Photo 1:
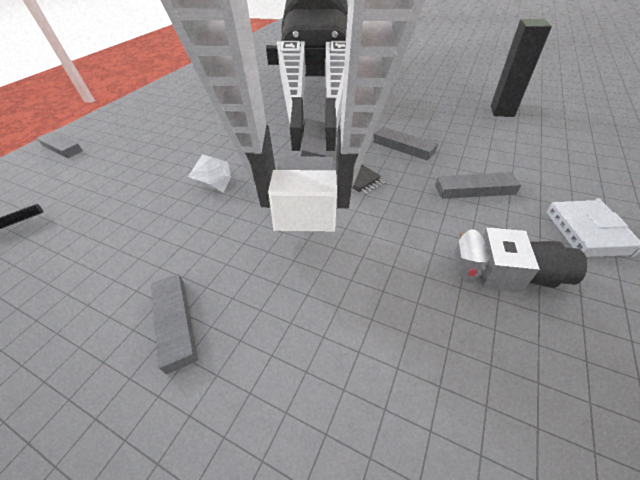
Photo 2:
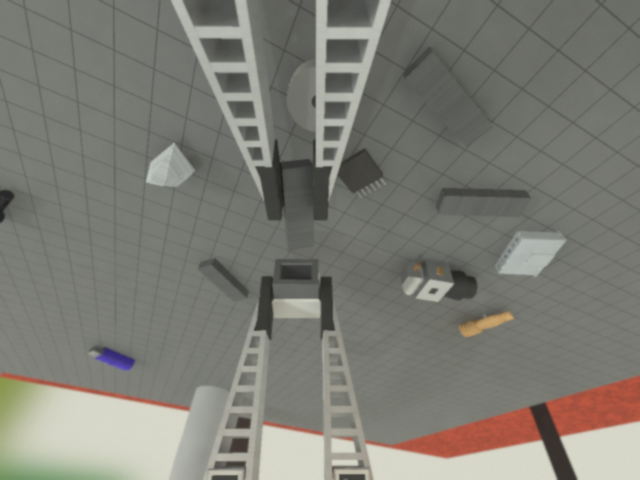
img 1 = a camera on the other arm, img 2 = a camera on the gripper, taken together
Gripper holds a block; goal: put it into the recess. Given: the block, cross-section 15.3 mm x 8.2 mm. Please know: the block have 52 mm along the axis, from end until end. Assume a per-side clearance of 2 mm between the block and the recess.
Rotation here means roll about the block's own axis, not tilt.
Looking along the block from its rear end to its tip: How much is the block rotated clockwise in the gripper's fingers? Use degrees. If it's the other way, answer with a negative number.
-13.8

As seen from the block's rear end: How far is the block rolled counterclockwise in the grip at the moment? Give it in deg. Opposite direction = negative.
13.8

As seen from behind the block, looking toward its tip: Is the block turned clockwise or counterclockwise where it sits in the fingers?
counterclockwise

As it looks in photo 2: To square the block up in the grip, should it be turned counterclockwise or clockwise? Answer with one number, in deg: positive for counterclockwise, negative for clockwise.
-13.8
